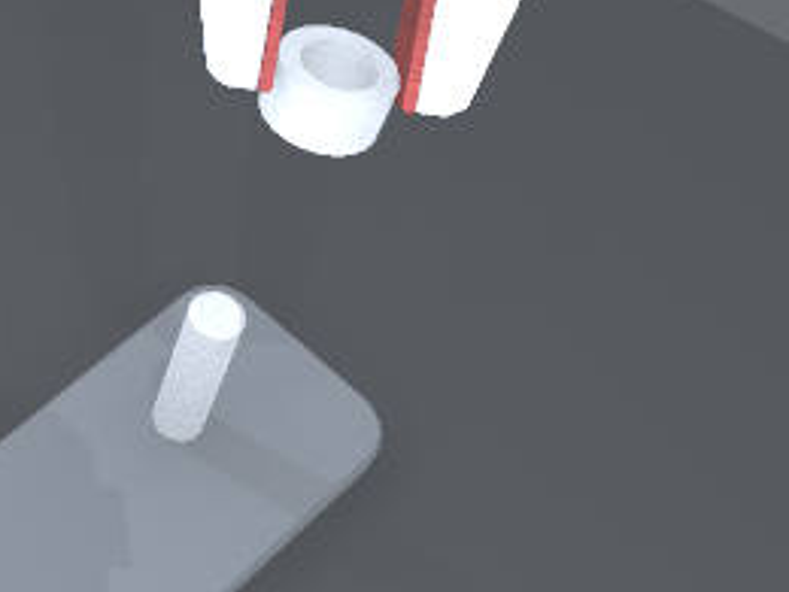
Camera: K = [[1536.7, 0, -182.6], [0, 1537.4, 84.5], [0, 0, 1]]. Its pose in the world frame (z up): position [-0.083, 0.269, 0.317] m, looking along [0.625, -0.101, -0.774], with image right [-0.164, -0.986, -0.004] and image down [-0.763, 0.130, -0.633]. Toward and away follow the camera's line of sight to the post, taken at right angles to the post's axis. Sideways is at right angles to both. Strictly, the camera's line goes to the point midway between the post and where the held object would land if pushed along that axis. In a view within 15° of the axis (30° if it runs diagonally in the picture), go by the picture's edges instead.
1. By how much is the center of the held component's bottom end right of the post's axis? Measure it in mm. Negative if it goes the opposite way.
4

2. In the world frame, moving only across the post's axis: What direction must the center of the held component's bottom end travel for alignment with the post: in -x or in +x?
+x

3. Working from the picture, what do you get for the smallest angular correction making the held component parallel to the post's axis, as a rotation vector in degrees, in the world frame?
[-7, -7, 0]

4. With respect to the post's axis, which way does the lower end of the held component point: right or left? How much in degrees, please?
Left, 2°

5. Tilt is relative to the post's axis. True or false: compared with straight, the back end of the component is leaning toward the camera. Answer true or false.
false

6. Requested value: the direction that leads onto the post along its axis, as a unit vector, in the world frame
[0.00, 0.00, -1.00]

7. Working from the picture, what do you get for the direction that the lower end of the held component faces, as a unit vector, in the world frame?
[-0.13, 0.13, -0.98]

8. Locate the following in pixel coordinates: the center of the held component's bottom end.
(317, 115)

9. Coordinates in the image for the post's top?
(218, 311)

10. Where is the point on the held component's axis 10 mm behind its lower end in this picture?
(337, 69)

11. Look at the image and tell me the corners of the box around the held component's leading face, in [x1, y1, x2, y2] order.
[258, 75, 376, 156]

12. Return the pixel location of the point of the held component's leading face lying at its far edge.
(329, 81)

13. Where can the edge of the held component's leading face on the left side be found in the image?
(259, 93)

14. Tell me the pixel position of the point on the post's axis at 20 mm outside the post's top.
(239, 256)

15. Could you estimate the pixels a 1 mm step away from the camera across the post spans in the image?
4.2

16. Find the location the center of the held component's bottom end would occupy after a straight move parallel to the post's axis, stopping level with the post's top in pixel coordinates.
(236, 317)

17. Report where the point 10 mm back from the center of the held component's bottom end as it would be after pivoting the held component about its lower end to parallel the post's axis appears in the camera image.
(332, 76)

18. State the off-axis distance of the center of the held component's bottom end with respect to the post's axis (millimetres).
4 mm
